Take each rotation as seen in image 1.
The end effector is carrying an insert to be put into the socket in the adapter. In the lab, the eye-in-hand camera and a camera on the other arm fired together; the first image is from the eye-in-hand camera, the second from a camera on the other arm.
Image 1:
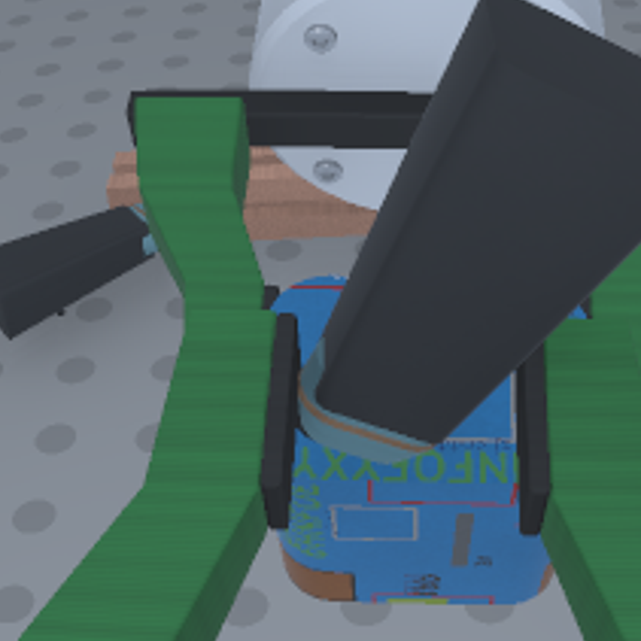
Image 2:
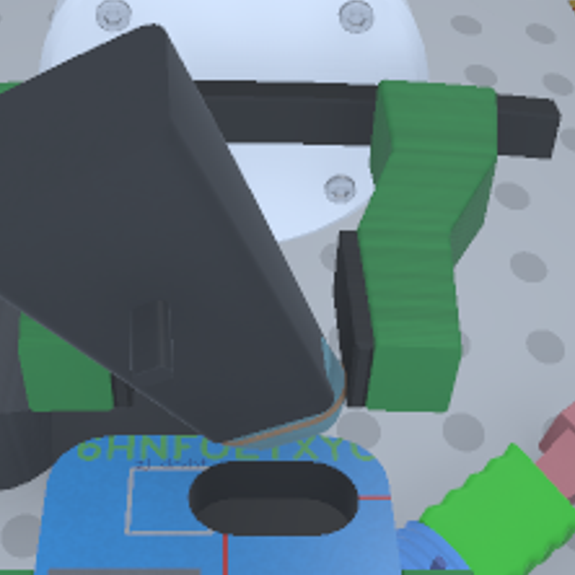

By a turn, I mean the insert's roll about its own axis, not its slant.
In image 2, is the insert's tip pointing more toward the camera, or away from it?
Away
